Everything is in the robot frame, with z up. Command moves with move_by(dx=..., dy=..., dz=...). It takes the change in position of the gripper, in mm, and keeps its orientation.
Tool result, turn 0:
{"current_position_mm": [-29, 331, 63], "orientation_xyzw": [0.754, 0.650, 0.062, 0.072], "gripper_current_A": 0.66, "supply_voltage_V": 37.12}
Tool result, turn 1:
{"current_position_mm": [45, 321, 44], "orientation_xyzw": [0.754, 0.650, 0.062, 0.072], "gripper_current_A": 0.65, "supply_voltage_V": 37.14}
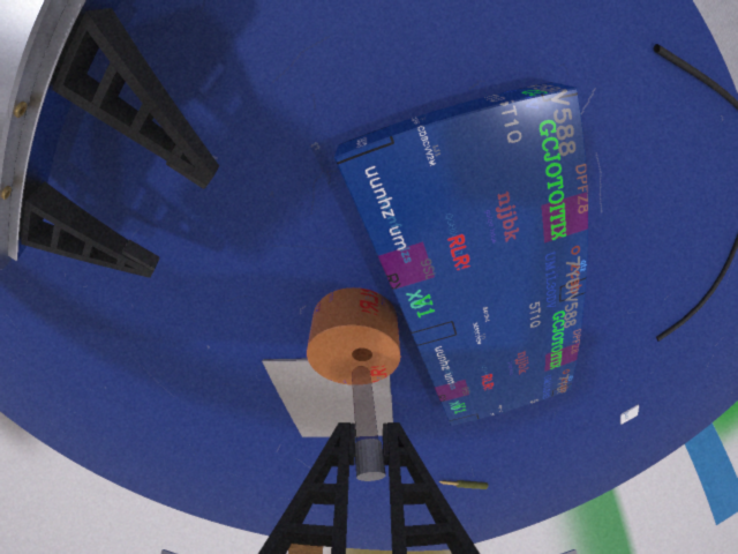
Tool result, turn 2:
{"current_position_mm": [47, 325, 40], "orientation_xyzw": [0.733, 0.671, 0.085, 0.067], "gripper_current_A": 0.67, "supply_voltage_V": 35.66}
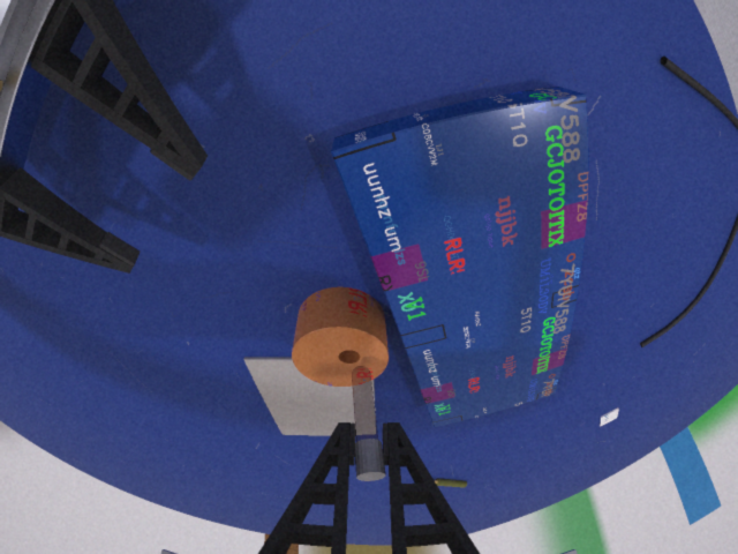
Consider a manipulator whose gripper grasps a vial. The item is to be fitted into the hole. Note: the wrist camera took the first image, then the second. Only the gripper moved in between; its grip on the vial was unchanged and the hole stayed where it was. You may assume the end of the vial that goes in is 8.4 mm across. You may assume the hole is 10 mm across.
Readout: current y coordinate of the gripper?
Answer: 325

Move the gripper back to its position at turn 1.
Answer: move_by(dx=-2, dy=-4, dz=4)
